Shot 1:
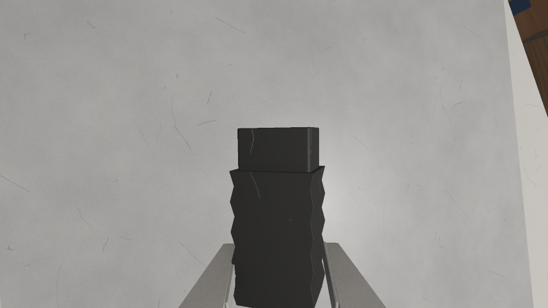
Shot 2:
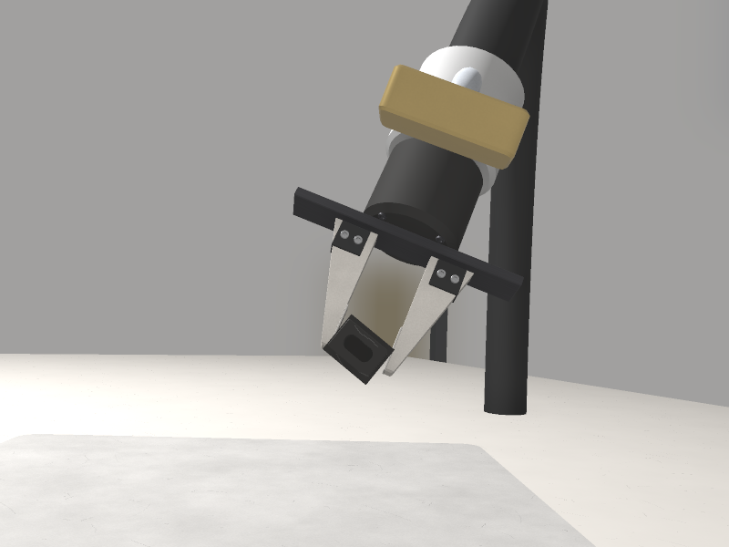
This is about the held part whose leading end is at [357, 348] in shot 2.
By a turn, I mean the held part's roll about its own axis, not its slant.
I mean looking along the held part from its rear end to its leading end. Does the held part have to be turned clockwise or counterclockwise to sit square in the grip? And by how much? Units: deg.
17 degrees clockwise
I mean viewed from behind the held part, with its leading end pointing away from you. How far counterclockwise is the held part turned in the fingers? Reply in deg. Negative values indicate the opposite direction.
17
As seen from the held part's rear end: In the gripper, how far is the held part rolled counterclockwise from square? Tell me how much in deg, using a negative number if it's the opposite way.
17
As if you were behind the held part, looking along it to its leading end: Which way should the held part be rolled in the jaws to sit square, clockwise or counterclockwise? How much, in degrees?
17 degrees clockwise
